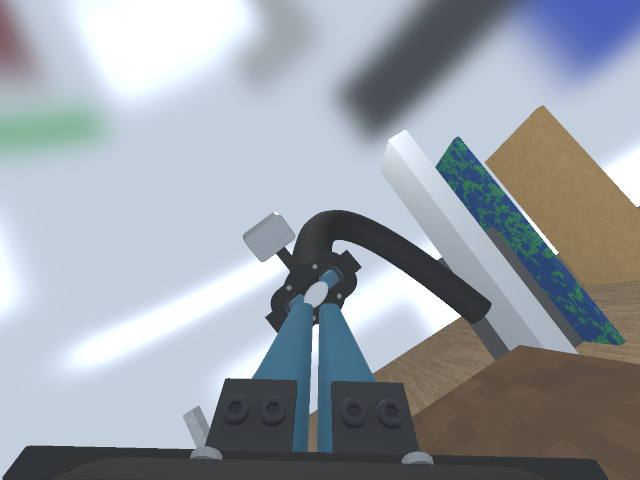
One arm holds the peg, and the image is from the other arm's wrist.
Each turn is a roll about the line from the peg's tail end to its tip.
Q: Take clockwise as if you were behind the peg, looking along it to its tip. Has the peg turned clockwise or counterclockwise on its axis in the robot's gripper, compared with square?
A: clockwise
